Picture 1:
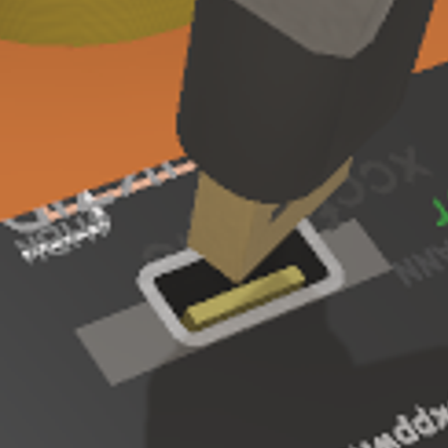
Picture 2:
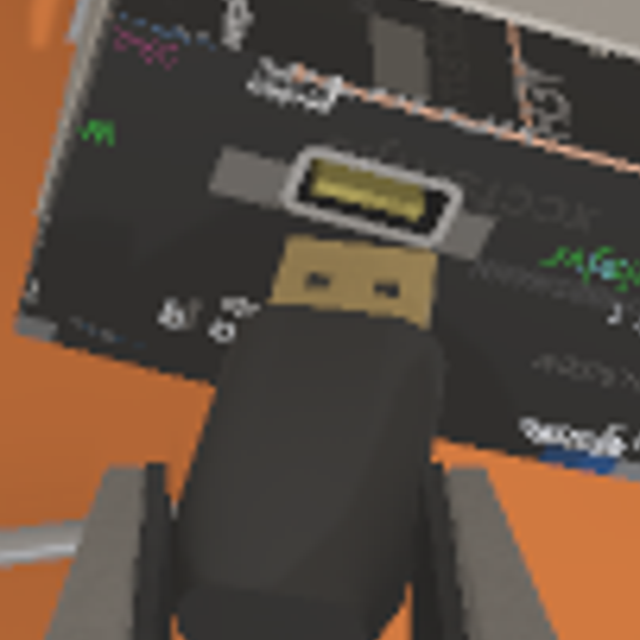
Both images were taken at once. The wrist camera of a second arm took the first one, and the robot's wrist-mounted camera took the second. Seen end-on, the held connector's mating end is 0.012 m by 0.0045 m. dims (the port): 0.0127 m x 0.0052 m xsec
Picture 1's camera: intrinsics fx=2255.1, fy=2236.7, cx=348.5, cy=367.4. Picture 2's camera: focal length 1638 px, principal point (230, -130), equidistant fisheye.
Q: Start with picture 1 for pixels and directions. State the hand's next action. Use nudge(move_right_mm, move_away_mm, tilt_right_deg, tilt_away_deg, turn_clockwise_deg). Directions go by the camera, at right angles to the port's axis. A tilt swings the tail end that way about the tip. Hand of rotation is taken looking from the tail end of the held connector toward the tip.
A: nudge(0.4, 0.9, 6, 7, 18)
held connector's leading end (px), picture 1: (267, 211)
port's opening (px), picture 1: (242, 277)
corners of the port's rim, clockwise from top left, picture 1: (149, 279), (293, 222), (333, 276), (189, 336)
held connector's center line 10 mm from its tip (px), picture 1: (287, 126)
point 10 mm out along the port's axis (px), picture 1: (281, 194)
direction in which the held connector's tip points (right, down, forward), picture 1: [-0.16, 0.48, 0.86]
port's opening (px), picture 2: (372, 197)
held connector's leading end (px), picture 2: (361, 265)
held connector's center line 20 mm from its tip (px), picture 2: (322, 428)
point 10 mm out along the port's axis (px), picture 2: (374, 274)
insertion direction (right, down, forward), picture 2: [0.05, -0.45, 0.89]
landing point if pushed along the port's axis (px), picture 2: (360, 197)
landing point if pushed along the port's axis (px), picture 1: (233, 285)
